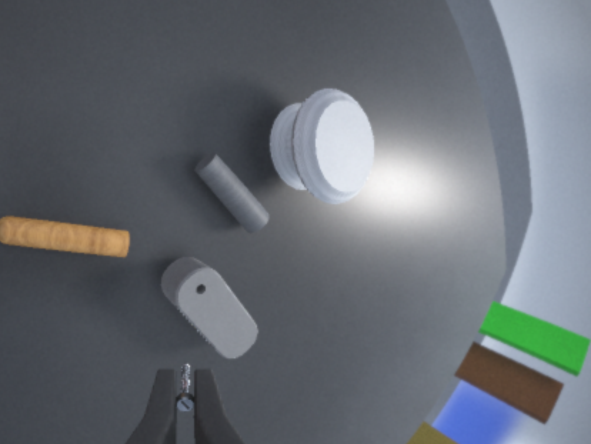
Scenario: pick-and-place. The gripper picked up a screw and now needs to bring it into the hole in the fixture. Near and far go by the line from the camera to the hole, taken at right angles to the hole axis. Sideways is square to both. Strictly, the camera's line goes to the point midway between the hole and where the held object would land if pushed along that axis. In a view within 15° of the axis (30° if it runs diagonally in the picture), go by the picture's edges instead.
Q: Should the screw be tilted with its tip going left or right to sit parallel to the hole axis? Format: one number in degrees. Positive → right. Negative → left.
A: -16

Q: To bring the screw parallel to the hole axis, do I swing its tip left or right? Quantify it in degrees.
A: left, 16°

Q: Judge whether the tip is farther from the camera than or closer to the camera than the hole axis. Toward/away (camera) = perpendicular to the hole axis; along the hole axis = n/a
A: farther

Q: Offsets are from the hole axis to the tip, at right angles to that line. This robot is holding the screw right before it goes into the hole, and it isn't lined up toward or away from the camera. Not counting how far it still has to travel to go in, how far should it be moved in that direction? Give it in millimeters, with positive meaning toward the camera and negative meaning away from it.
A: +6.4 mm

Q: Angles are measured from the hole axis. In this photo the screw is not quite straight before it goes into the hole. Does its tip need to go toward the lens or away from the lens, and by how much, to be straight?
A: Toward the lens, 16°

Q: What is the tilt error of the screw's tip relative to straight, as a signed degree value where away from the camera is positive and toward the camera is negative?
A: +16°
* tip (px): (185, 366)
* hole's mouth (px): (200, 289)
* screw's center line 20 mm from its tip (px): (185, 399)
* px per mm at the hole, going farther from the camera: 2.1
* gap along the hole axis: 0.0211 m
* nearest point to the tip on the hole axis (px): (225, 308)
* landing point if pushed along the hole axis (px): (165, 340)
